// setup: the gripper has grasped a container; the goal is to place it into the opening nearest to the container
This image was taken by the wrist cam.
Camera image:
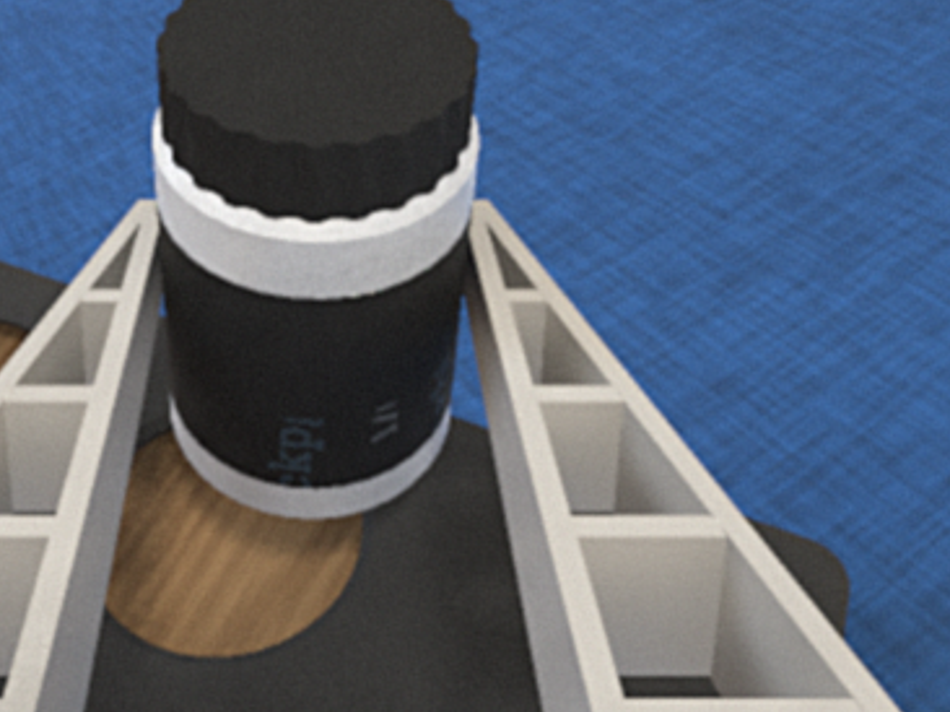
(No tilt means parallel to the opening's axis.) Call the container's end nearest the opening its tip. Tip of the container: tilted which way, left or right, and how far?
2° to the left

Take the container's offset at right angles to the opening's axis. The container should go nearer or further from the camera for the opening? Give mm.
Nearer, 2.9 mm.

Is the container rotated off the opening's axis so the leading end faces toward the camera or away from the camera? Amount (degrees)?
Away, 1 degree

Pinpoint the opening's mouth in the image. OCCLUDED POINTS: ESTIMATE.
[224, 518]

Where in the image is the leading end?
[310, 403]

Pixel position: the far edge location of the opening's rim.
[219, 408]

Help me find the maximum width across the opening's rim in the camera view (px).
280 px

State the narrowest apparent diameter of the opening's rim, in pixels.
239 px

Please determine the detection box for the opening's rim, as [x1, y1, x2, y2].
[84, 407, 362, 651]

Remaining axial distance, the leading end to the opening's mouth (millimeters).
22.2 mm

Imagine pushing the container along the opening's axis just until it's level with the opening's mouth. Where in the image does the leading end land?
[314, 494]
